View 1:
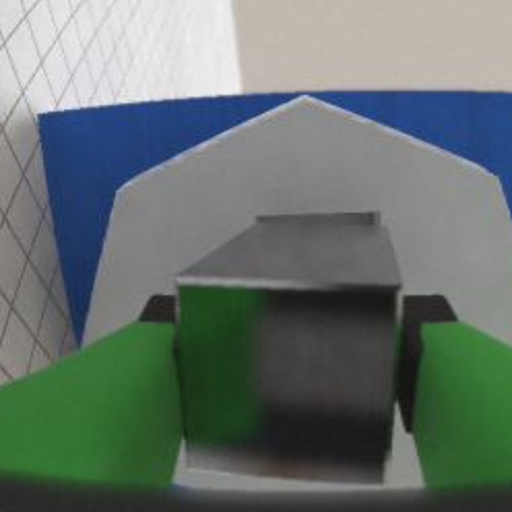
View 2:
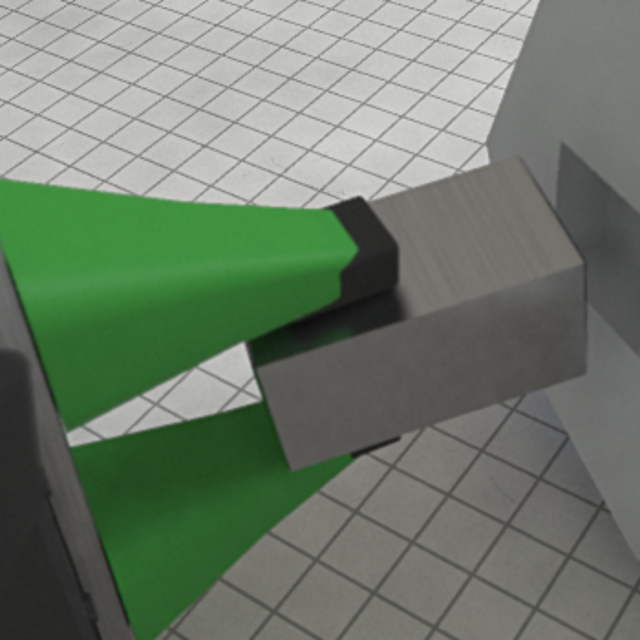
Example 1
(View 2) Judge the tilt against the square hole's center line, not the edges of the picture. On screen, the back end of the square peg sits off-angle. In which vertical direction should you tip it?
Down
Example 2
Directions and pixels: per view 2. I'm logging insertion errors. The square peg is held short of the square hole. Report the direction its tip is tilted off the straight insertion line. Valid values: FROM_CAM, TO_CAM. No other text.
TO_CAM
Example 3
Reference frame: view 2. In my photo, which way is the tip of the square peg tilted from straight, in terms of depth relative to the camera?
Toward the camera
